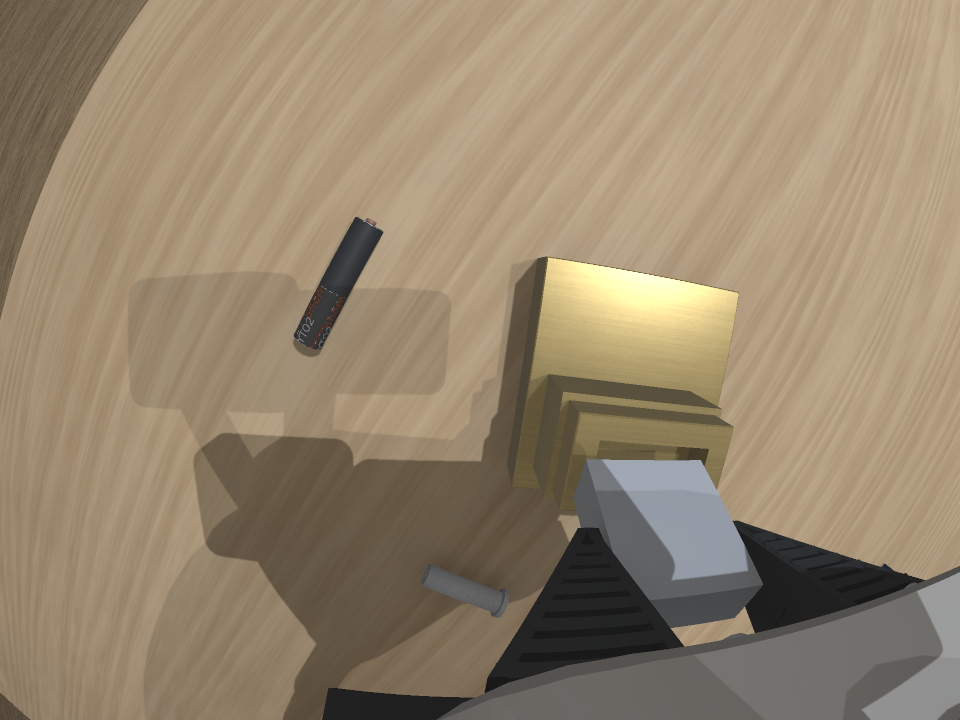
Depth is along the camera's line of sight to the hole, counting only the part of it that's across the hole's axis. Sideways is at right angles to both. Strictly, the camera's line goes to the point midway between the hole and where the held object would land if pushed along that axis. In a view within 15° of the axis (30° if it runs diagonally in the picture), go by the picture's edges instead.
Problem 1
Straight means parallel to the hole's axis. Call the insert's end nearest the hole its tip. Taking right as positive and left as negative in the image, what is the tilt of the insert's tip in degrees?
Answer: 14°
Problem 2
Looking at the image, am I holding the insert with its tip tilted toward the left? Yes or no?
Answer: No
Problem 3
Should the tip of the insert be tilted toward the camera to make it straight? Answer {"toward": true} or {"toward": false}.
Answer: {"toward": false}
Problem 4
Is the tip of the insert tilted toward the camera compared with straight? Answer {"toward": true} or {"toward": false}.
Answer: {"toward": true}
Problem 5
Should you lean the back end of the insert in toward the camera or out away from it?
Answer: toward
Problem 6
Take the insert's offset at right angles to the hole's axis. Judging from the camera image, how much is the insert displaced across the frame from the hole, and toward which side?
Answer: 4.1 mm toward the left
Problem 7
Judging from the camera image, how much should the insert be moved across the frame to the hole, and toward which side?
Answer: 4.1 mm toward the right
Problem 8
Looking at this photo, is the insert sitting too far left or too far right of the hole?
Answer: It's sitting too far left.
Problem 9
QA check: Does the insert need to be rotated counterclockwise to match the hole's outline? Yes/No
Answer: No
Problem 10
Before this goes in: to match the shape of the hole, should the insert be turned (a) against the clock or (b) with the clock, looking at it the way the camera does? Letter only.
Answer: b
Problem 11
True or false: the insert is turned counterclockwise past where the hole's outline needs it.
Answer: True
